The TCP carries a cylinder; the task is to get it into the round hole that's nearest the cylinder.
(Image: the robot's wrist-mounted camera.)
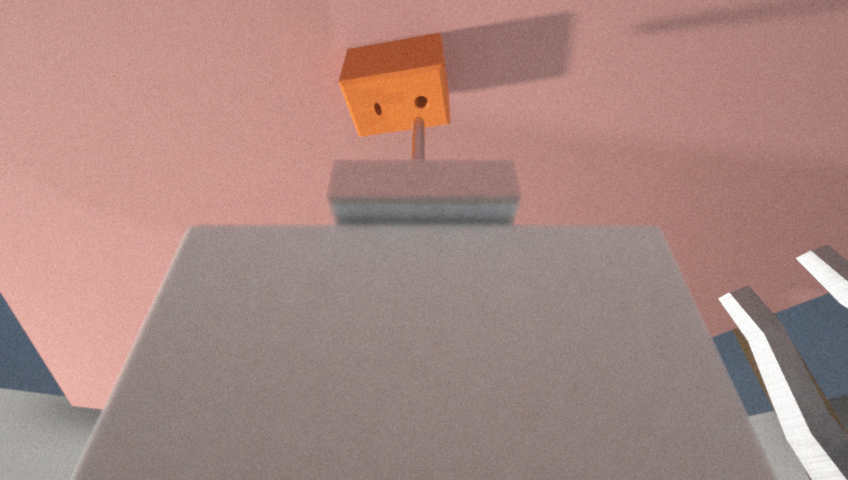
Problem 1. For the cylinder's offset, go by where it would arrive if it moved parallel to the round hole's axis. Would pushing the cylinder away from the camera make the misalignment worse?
No

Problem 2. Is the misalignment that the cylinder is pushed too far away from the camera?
No

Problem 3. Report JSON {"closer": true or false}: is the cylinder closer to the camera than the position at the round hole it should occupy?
{"closer": true}

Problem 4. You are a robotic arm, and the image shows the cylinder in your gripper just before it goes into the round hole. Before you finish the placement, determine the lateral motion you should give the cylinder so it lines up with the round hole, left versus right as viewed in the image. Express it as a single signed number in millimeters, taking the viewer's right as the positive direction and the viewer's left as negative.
+1 mm
